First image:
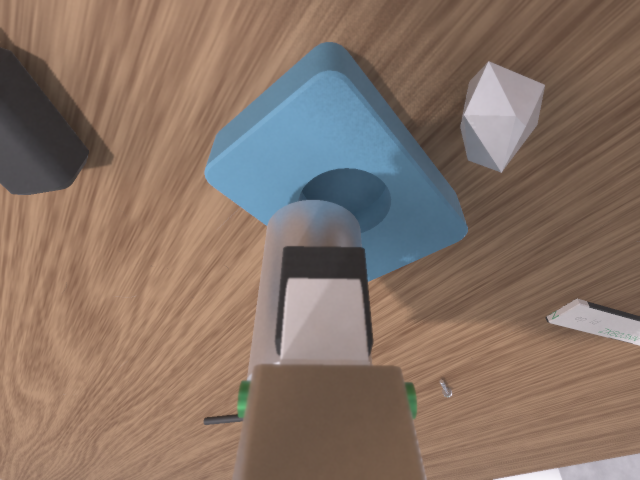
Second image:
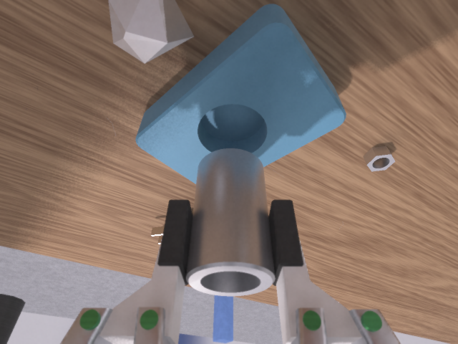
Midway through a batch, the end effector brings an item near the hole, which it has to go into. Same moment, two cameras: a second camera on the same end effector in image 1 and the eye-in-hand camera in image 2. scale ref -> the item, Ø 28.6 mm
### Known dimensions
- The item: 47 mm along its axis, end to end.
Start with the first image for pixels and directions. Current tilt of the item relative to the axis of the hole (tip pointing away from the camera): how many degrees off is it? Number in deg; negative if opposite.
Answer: 0
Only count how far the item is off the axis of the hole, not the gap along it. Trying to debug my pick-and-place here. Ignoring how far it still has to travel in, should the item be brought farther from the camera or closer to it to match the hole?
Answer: Farther
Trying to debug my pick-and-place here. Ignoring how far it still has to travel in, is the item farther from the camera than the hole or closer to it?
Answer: Closer
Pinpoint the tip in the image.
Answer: [313, 234]
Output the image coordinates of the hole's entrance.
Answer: [344, 205]
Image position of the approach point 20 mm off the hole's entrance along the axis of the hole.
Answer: [347, 251]
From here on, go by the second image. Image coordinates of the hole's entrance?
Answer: [232, 133]
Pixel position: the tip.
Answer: [230, 172]
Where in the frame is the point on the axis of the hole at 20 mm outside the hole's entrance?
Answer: [232, 167]
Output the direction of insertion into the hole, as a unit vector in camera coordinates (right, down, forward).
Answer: [0.01, -0.75, 0.66]
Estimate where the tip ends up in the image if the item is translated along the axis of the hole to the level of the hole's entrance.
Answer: [230, 149]
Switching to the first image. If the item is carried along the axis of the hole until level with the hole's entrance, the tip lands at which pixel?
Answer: [314, 203]
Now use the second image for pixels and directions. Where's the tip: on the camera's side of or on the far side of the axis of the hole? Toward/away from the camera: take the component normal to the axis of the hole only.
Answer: far side
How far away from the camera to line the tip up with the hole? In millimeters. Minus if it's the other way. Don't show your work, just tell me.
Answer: -10
